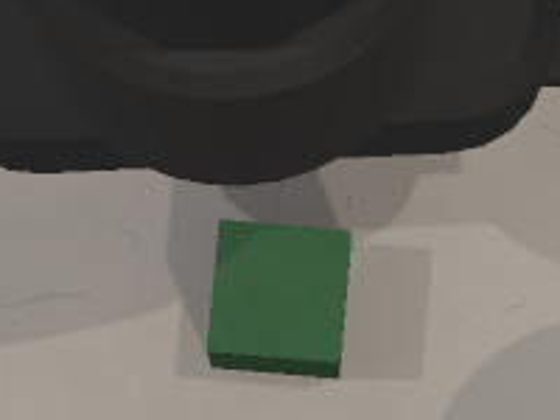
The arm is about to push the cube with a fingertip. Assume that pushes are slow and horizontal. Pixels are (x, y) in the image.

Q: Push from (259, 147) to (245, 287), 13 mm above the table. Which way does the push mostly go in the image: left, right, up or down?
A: down

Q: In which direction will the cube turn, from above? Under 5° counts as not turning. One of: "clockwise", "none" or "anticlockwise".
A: anticlockwise
